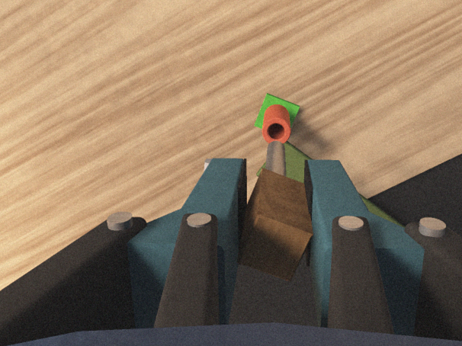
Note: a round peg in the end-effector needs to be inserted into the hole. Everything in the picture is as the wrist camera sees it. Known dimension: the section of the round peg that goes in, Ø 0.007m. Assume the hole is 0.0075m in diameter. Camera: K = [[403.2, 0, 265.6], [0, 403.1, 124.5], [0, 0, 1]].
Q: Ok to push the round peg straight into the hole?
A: Yes. It's lined up and straight, so guide it straight in.
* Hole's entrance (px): (276, 131)
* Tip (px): (276, 149)
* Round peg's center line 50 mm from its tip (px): (275, 209)
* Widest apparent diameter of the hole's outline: 17 px
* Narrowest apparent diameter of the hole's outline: 16 px
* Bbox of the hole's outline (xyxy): [268, 123, 284, 139]
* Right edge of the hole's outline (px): (284, 132)
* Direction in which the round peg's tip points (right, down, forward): [0.03, -0.27, 0.96]
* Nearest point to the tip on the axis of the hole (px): (276, 148)
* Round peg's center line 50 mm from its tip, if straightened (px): (275, 209)
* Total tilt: 0°
